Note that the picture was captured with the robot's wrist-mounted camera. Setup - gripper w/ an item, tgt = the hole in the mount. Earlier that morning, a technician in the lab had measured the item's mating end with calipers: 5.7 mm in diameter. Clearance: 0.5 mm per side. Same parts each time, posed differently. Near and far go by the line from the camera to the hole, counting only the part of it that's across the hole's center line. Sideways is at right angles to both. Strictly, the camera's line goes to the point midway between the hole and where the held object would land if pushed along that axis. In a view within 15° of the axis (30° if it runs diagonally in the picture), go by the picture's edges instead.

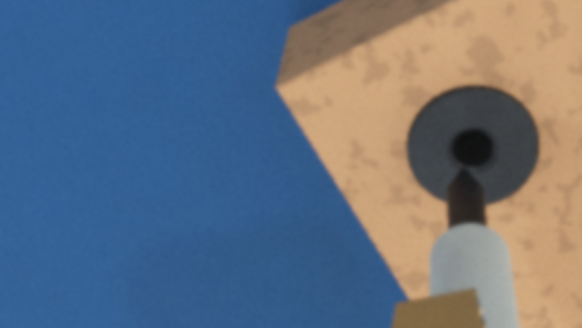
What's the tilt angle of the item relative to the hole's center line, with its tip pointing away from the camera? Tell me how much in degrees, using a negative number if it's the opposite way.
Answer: +3

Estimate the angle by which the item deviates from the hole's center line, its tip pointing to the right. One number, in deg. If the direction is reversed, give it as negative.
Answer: 0

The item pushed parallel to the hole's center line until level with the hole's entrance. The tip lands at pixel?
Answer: (462, 161)

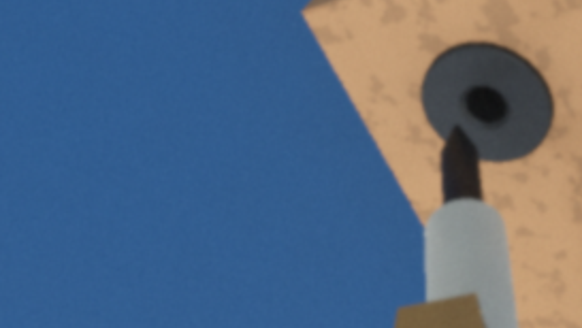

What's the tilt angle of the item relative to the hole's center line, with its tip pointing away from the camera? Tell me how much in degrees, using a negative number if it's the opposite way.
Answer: +13

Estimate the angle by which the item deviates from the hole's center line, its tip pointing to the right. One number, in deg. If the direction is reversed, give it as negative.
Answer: -16

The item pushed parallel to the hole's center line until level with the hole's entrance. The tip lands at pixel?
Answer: (465, 111)

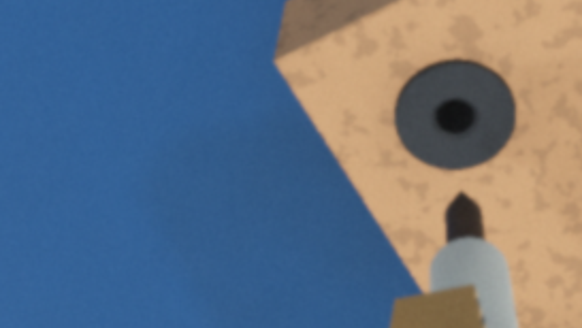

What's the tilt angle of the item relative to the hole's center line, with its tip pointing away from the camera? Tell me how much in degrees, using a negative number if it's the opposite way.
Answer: +10

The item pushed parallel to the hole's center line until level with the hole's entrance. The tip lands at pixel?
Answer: (456, 127)

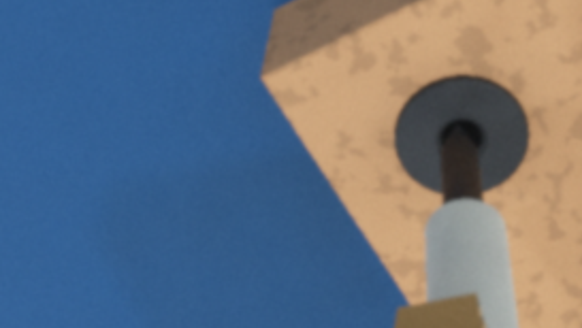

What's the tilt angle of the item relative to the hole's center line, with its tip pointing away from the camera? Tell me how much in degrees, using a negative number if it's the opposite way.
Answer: 0

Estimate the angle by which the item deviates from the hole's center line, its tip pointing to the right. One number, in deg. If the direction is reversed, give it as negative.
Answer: 0

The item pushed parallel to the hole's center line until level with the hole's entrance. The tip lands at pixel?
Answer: (456, 122)

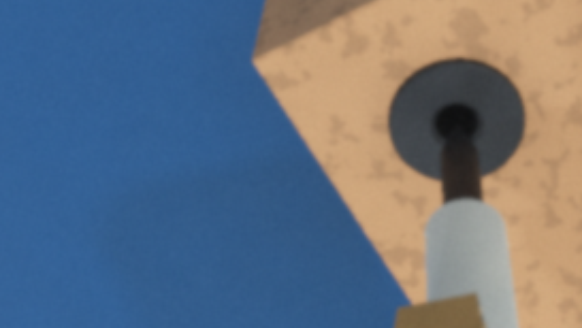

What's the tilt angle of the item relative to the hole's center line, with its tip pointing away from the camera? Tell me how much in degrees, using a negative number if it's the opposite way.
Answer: 0

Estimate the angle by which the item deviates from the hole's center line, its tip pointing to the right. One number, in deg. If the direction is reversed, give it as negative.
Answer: 0

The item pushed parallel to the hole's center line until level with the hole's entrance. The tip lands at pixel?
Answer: (456, 126)

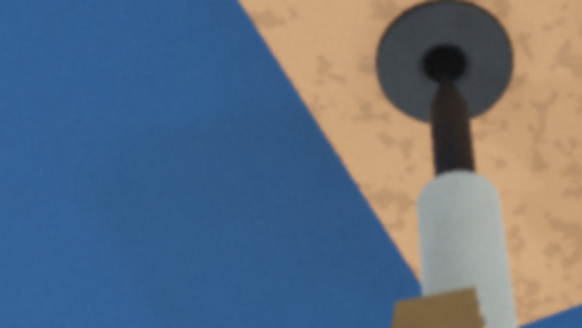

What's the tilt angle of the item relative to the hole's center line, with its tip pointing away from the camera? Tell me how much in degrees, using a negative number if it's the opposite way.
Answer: -6

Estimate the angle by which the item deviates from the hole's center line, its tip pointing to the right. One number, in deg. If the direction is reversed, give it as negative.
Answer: -1

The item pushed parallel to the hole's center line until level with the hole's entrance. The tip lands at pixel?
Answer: (444, 60)

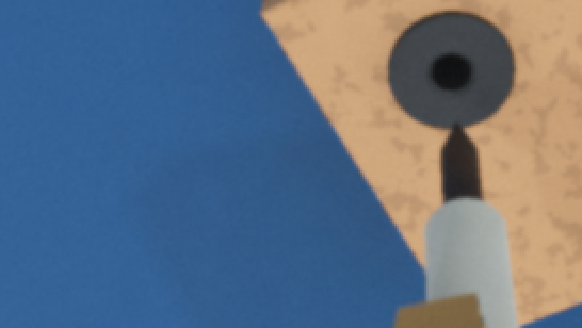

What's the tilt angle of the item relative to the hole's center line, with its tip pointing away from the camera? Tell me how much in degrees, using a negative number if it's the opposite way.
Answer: 0

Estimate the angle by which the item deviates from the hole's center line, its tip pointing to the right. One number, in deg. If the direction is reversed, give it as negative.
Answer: 0

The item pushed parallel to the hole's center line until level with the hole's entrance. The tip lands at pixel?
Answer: (452, 74)

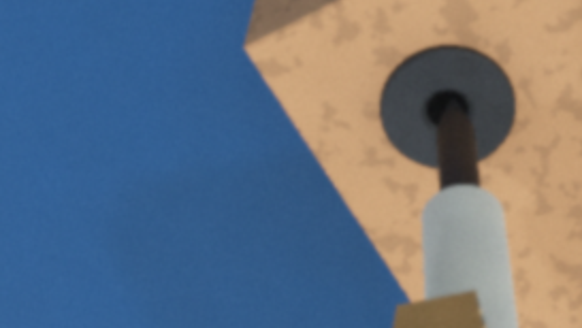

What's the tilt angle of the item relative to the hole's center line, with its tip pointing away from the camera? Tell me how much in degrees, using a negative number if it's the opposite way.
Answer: -4

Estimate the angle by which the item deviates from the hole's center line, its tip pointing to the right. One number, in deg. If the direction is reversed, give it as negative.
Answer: 0

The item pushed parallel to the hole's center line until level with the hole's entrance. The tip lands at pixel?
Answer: (452, 93)
